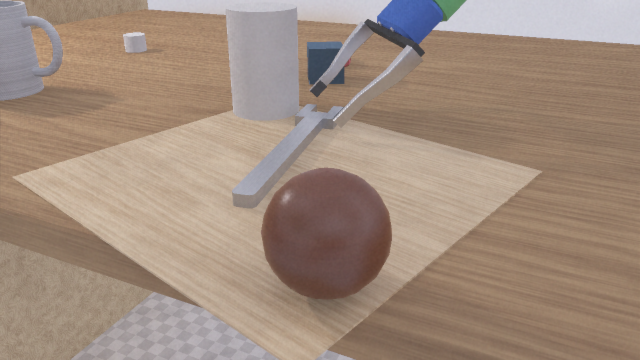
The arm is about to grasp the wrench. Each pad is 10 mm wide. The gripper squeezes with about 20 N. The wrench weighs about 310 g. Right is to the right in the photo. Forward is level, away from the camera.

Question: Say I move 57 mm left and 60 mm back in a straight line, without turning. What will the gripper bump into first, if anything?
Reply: The cylinder
